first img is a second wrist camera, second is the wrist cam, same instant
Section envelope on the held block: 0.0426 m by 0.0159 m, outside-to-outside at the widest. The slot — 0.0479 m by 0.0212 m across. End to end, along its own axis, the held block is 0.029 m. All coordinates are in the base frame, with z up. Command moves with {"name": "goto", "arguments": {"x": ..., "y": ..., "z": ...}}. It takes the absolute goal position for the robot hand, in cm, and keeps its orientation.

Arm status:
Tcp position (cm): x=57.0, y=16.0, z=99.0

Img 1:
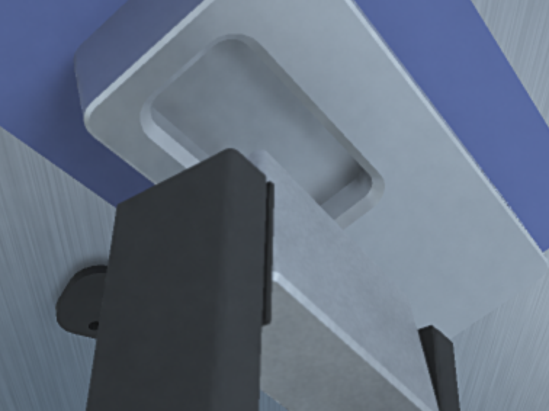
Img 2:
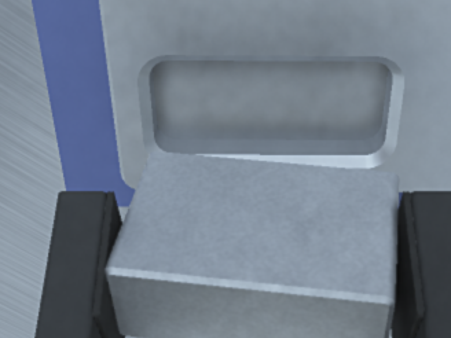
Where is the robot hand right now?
x=57.0, y=16.0, z=99.0

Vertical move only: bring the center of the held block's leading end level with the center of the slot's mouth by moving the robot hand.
{"name": "goto", "arguments": {"x": 57.0, "y": 16.0, "z": 96.4}}
